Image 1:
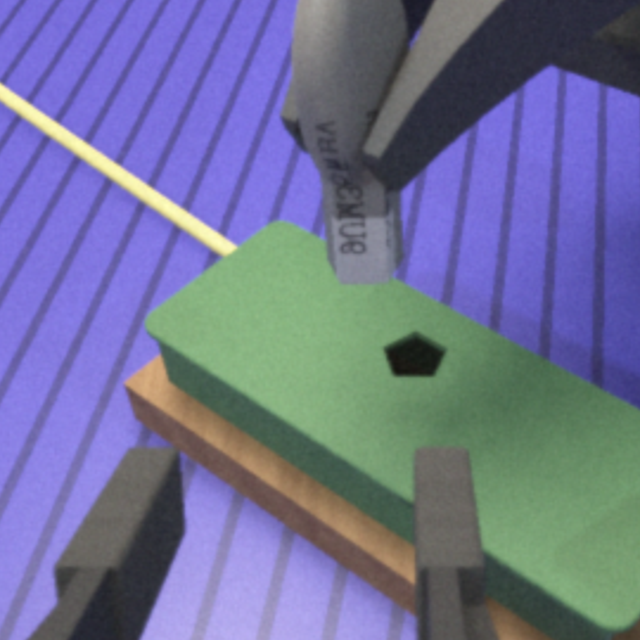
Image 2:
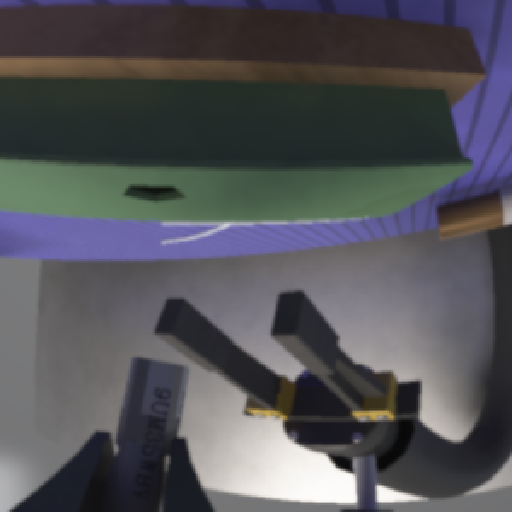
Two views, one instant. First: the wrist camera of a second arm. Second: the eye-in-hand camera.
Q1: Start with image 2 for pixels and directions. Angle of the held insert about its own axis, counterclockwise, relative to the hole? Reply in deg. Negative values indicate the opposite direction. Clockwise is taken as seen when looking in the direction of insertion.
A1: 3

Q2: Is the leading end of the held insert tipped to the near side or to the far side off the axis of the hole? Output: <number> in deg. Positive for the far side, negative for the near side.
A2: 10

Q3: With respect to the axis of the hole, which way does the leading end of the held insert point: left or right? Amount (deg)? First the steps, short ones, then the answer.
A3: Leading end at (160, 361)
30 mm back along its center line: (137, 479)
If it were straight, that would be at (160, 475)
The difference has a component of 22.4 px left
At about 4.46 px/mm, that's 22.4 / 4.46 = 5.0 mm
Its rear end leans asin(5.0 / 30) = 10° that way, so its leading end points right
Answer: Right, 10°

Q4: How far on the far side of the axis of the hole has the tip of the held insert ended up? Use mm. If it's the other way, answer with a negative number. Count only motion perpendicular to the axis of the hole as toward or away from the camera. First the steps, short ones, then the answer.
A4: Image 2: leading end at (160, 361), hole at (153, 193)
Image 1: leading end at (365, 268), hole at (414, 355)
Let g be the gap along the axis, d the offset away from image 2's camera, and s the offset to the right in image 2
s ≈ 2.3 mm
In image 2 it looks 39.7 mm out along the axis: 0.97 g + 0.26 d = 39.7
In image 1 it looks 15.8 mm out along the axis: 0.68 g - 0.54 d - 0.5 s = 15.8
Solving: g = 36.9 mm, d = 15.1 mm
Answer: 15.1

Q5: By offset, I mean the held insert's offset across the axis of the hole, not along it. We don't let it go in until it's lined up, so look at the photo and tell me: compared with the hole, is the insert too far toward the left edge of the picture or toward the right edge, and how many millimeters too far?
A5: Toward the right edge, 2.3 mm

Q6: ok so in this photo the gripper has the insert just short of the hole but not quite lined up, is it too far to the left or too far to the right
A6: too far to the right
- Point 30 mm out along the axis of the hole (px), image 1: (412, 249)
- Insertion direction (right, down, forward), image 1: [0.02, 0.66, 0.75]
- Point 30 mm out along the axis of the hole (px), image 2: (149, 337)
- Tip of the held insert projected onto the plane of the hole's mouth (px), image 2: (163, 210)
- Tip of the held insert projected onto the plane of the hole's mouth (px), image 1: (374, 401)
